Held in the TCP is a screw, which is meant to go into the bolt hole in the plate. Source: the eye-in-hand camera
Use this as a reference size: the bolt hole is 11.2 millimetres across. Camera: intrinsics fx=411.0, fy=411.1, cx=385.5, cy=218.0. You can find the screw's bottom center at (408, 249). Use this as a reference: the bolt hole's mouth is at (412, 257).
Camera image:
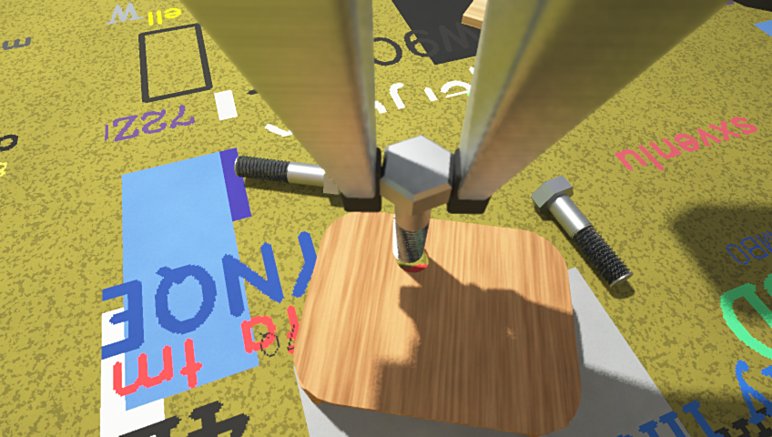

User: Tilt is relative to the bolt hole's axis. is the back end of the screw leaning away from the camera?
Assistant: no
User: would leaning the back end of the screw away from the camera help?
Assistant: yes
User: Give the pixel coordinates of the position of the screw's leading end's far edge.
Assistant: (410, 236)
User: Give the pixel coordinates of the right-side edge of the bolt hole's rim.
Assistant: (429, 260)
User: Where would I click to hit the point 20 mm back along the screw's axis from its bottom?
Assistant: (411, 221)
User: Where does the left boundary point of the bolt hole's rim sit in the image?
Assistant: (396, 255)
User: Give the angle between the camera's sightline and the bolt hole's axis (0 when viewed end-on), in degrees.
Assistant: 28
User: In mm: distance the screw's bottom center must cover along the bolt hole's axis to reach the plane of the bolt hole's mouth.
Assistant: 5.5 mm
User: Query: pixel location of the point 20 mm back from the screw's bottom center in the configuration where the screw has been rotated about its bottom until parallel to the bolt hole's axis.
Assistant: (412, 215)
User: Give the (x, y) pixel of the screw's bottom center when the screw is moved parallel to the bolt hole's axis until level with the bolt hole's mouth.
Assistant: (407, 257)
